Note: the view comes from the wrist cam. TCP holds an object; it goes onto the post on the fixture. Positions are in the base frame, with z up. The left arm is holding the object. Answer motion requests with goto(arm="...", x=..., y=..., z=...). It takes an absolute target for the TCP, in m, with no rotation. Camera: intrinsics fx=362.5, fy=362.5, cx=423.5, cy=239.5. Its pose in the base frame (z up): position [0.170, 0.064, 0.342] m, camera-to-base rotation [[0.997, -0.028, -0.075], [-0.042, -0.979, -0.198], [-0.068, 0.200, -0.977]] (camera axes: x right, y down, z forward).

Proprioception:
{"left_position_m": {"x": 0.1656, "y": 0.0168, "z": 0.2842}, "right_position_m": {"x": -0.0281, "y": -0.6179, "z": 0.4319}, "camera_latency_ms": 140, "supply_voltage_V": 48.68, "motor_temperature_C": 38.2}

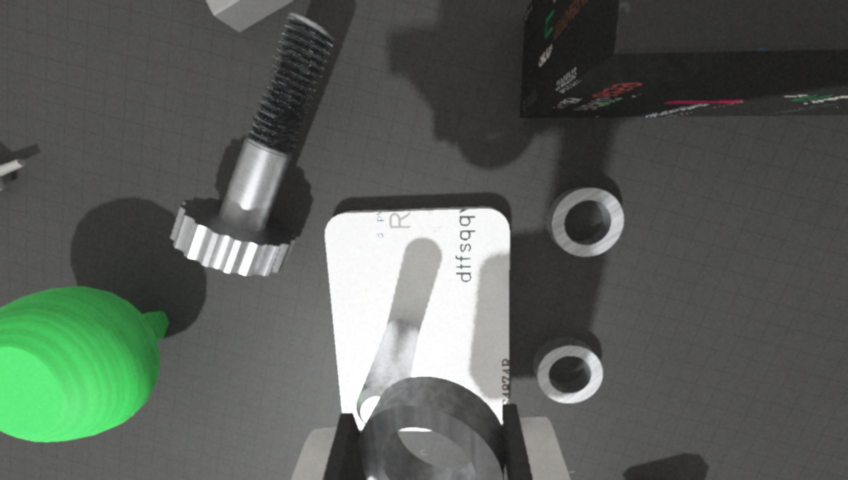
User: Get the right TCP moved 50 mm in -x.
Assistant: goto(arm="right", x=-0.0781, y=-0.6179, z=0.4319)

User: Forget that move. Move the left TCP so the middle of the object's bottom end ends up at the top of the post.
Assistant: goto(arm="left", x=0.1481, y=0.0005, z=0.2573)

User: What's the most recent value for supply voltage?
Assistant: 48.68 V
